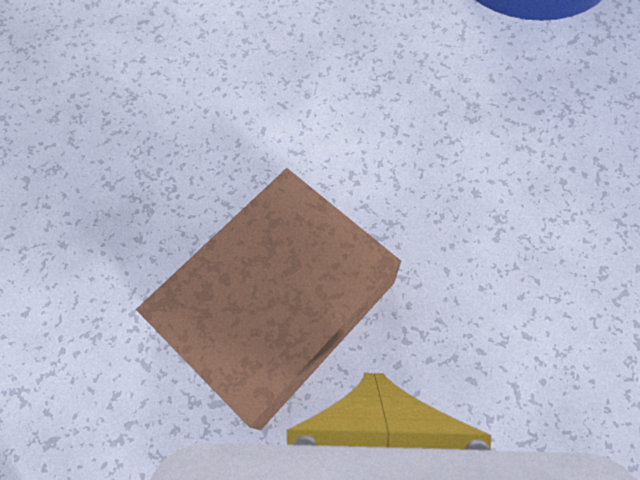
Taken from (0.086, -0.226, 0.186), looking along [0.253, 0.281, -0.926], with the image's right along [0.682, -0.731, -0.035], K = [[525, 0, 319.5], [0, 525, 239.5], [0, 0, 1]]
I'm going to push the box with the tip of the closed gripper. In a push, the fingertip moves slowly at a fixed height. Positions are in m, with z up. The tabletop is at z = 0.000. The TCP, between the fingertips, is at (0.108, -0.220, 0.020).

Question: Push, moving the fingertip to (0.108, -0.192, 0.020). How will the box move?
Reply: It slides along with almost no turn.

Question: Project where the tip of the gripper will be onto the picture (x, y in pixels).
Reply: (306, 322)

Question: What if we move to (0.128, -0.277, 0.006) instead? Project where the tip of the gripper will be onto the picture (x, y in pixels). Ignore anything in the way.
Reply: (551, 468)

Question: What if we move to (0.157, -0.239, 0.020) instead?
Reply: (519, 310)

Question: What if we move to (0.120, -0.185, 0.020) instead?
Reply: (318, 280)
